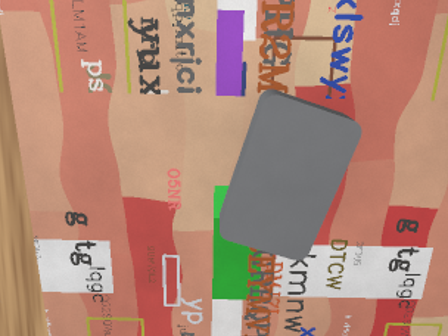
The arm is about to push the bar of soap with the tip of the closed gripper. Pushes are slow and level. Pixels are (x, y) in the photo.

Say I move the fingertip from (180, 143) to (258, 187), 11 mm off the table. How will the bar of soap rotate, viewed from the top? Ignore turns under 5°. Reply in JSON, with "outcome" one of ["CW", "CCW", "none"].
{"outcome": "CCW"}
